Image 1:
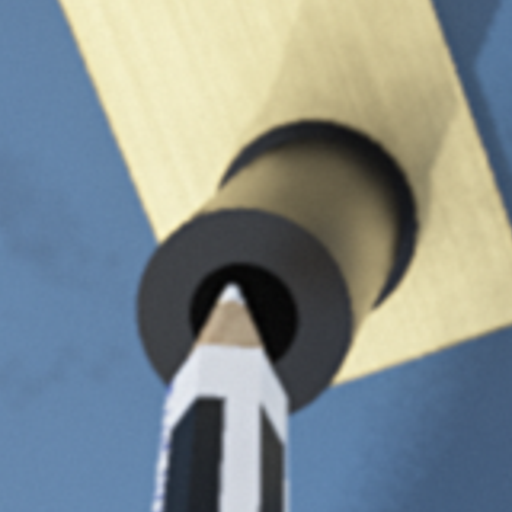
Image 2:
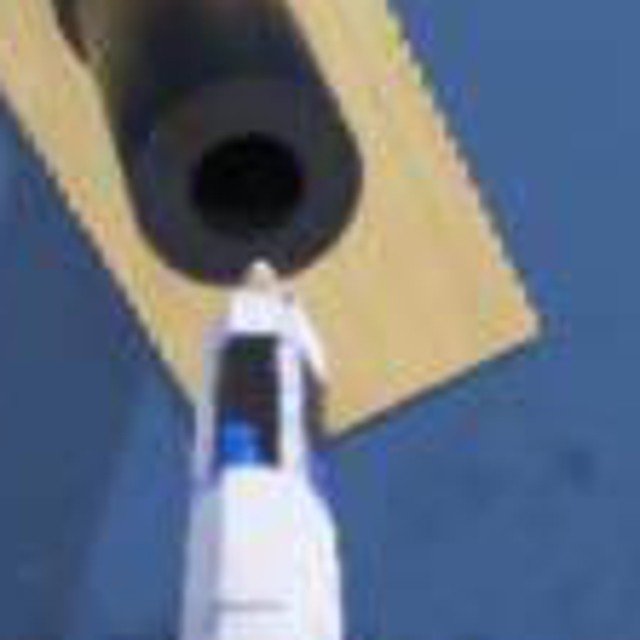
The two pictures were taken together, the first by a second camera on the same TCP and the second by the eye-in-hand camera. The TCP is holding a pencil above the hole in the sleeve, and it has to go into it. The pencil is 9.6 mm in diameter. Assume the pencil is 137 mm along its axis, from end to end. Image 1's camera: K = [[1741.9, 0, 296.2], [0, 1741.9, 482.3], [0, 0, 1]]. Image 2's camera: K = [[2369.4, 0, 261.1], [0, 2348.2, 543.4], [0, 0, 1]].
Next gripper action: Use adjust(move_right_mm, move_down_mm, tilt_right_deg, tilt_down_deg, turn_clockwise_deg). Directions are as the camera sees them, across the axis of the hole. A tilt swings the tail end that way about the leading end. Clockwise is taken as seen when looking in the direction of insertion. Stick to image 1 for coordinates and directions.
adjust(-0.3, 4.2, -9, -12, 0)
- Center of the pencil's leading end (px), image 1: (232, 290)
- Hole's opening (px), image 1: (243, 317)
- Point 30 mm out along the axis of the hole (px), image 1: (173, 408)
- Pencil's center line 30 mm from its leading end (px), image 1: (223, 458)
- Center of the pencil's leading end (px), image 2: (261, 267)
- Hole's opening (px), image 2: (247, 186)
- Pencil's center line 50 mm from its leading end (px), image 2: (261, 498)
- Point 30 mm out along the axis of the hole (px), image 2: (314, 361)
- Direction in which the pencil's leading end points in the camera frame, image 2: [0.00, -0.43, 0.90]
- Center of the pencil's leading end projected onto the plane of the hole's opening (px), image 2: (247, 228)
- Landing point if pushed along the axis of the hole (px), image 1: (246, 273)

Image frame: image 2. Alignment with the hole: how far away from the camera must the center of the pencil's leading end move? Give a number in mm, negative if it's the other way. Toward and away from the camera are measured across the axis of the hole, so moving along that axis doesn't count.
-4.0

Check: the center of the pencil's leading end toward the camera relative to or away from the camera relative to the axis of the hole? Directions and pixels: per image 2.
Away
